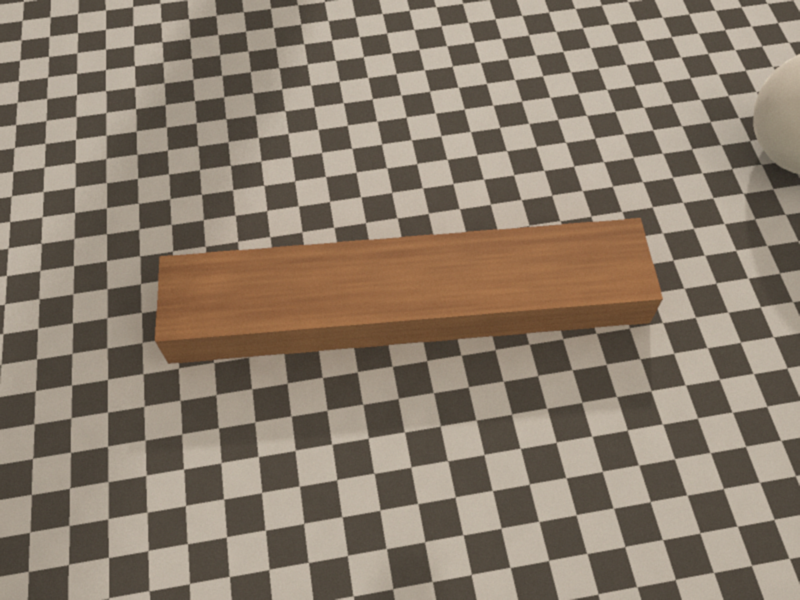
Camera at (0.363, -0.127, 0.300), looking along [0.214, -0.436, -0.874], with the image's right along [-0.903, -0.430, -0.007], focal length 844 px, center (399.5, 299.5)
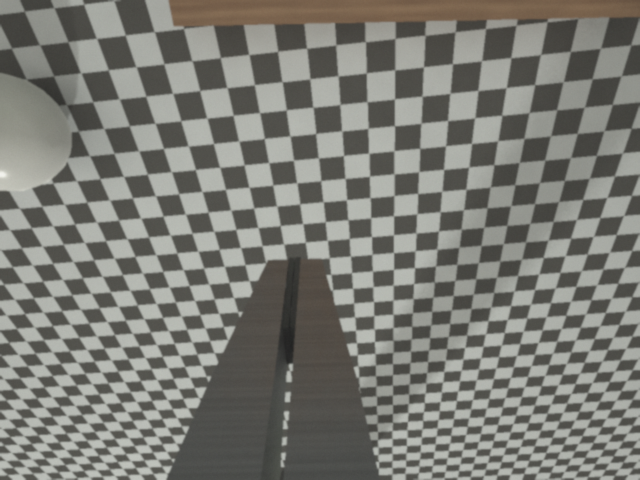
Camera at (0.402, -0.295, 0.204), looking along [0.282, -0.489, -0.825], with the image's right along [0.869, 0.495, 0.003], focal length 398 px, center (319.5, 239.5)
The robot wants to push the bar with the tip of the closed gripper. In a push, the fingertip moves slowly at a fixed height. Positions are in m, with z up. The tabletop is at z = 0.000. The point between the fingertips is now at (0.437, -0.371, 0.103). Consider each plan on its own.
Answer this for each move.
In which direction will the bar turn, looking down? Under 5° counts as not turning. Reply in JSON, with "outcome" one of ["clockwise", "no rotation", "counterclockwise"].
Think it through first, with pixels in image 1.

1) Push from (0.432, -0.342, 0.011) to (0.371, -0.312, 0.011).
Center of mass: (407, 290)
Path: (474, 170) to (585, 278)
Looking along the push, its line passes 0.059 m left of the center of mass.
Pushing on the left turns it clockwise.
Answer: {"outcome": "clockwise"}

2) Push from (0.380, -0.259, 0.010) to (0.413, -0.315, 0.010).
Center of mass: (407, 290)
Path: (515, 381) to (490, 235)
Looking along the push, its line passes 0.037 m right of the center of mass.
Pushing on the right turns it counterclockwise.
Answer: {"outcome": "counterclockwise"}

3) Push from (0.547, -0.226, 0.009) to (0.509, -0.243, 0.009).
Center of mass: (407, 290)
Path: (95, 286) to (199, 287)
Looking along the push, its line passes 0.001 m left of the center of mass.
That leaves almost no lever to turn it.
Answer: {"outcome": "no rotation"}

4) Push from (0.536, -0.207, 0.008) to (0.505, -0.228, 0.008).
Center of mass: (407, 290)
Path: (89, 335) to (187, 322)
The line of the push goes through the center of mass.
That leaves almost no lever to turn it.
Answer: {"outcome": "no rotation"}
